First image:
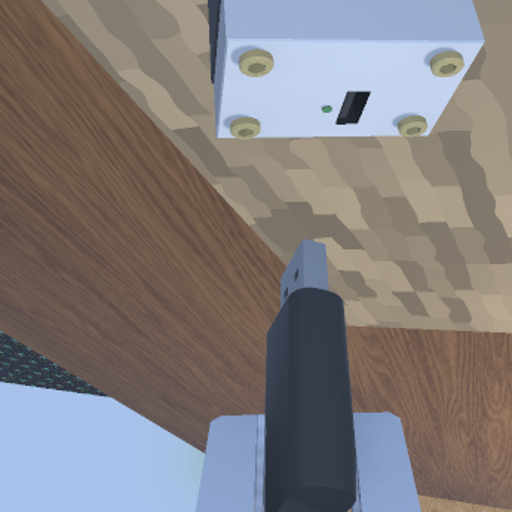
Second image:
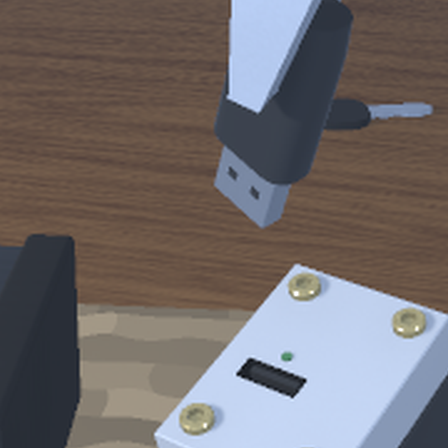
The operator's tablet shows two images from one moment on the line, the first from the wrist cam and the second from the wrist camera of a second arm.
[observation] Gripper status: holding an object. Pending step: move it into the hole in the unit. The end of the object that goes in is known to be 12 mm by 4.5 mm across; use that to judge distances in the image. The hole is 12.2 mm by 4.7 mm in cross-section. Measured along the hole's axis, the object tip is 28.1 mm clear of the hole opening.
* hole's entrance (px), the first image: (352, 108)
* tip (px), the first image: (302, 261)
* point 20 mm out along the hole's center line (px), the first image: (368, 200)
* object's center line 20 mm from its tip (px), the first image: (305, 360)
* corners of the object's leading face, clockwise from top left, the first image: (302, 237), (326, 243), (302, 283), (279, 278)
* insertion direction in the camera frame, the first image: [-0.09, -0.84, 0.54]
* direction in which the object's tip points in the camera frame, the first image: [-0.01, -0.60, 0.80]
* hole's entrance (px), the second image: (271, 377)
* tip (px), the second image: (246, 202)
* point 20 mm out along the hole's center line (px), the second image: (253, 296)
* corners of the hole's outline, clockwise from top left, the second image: (249, 356), (308, 379), (293, 398), (234, 375)
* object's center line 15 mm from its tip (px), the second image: (265, 136)
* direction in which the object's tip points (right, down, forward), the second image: [-0.18, 0.70, 0.69]
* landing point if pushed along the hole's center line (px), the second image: (271, 318)
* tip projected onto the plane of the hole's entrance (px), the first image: (288, 128)
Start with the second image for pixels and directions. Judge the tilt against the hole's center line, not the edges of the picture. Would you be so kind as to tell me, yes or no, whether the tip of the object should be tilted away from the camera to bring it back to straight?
No
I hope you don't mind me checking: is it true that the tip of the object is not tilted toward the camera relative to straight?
Yes
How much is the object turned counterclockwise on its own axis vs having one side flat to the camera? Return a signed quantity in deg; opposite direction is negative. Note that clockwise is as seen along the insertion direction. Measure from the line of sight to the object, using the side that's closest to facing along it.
-36
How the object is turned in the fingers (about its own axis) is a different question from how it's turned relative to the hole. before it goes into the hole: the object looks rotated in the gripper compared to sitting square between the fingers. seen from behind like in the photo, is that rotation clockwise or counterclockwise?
clockwise
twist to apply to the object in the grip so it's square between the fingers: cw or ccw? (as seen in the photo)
ccw
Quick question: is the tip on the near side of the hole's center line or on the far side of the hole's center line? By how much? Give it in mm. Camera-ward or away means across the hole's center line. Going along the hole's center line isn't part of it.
far side, 14.0 mm
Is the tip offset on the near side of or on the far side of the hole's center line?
far side
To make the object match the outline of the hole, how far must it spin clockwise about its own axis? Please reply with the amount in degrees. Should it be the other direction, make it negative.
-13
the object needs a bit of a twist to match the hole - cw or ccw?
ccw
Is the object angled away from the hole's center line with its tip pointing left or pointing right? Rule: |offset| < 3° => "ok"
left
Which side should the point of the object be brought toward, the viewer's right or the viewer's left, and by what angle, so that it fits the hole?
The viewer's right, 19°
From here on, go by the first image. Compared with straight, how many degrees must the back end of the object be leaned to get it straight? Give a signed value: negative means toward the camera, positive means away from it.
+20°
